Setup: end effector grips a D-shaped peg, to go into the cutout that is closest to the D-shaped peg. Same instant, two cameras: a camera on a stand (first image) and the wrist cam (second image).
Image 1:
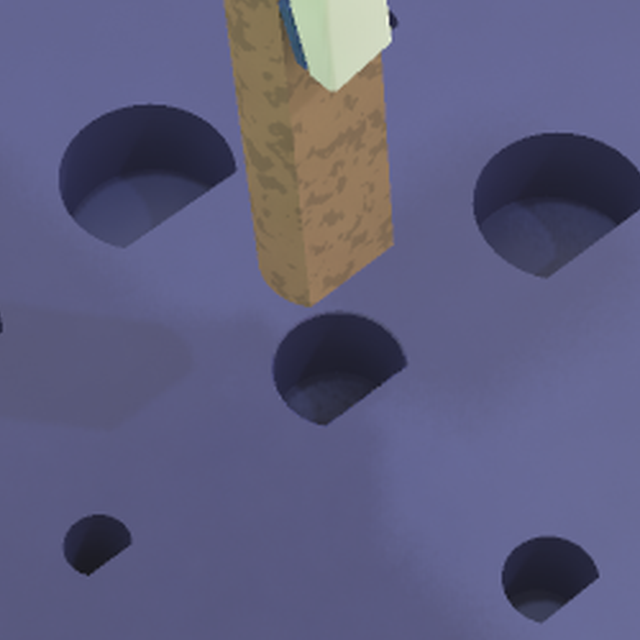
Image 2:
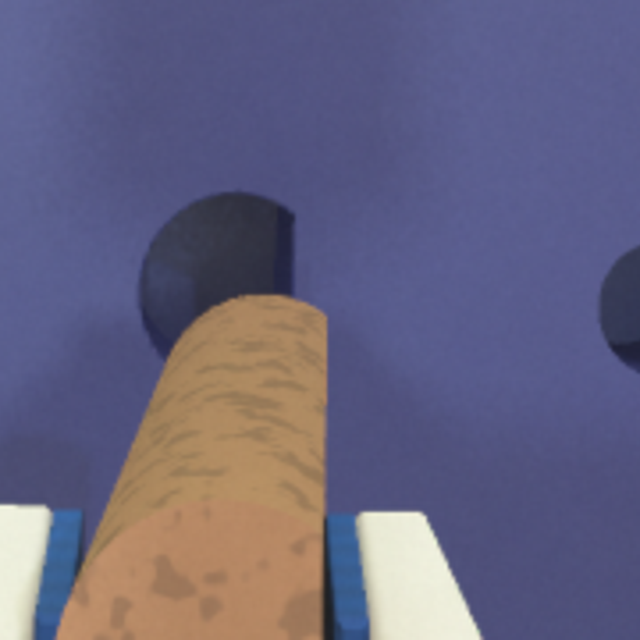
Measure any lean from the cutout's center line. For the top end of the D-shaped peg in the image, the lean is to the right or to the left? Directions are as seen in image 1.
left

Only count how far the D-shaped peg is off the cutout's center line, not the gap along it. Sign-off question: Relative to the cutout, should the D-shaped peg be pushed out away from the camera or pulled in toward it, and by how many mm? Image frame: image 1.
Out away from the camera, 3 mm

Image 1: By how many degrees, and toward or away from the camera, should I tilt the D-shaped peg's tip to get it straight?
6 degrees, away from the camera.

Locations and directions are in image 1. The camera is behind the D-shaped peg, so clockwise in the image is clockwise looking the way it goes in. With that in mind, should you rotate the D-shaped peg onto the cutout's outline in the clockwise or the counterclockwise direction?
Rotate it in the clockwise direction.

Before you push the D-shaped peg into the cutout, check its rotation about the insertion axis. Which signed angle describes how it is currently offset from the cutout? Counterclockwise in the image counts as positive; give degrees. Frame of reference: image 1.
+2°

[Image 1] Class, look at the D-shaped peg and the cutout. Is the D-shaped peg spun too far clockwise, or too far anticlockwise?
anticlockwise

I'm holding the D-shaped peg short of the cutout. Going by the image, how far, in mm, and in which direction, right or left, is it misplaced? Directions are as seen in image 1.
3 mm, left

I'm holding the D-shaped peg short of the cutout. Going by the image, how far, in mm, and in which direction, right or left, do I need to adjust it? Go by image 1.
3 mm, right
